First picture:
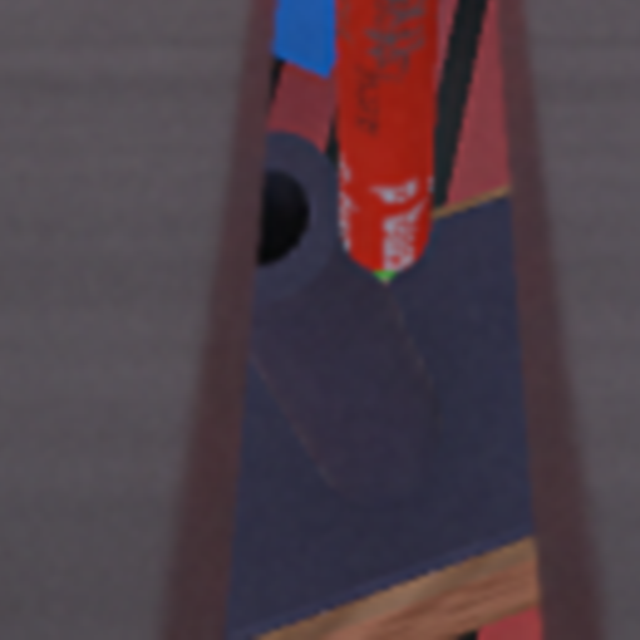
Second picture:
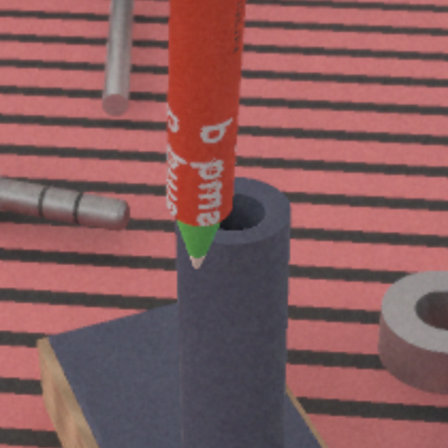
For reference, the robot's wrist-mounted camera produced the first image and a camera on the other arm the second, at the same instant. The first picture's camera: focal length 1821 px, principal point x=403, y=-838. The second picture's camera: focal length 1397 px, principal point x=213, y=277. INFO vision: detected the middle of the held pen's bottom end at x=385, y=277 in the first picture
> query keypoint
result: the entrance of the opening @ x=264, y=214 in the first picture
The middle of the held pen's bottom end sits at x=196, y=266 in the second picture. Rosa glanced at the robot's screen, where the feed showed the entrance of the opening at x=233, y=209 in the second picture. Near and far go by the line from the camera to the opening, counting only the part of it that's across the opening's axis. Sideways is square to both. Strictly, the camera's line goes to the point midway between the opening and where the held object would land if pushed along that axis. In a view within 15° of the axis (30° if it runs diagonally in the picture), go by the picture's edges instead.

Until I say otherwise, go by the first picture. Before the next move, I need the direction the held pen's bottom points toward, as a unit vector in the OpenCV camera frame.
[-0.01, 0.79, 0.61]
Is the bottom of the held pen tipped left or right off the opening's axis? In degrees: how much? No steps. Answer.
Left, 9.7°
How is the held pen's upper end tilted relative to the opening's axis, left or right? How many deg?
Right, 9.7°
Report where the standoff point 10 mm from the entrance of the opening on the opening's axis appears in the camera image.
x=237, y=164
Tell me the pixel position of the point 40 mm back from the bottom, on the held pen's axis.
x=386, y=34
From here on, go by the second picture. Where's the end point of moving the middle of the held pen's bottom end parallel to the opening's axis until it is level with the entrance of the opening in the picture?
x=196, y=267
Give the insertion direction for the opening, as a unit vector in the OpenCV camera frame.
[0.01, 0.79, 0.62]
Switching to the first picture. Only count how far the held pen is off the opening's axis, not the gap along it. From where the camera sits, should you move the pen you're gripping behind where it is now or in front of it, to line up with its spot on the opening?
Behind
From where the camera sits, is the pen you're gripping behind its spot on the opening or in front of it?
In front
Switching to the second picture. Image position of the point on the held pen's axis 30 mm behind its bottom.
x=205, y=58
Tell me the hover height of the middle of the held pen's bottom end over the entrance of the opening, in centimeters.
0.02 cm
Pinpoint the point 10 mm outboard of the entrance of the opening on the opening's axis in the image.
x=233, y=138
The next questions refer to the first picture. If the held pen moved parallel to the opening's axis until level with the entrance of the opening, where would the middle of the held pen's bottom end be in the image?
x=385, y=278
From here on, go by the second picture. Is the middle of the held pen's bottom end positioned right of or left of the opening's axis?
Left
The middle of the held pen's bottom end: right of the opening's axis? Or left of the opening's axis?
Left
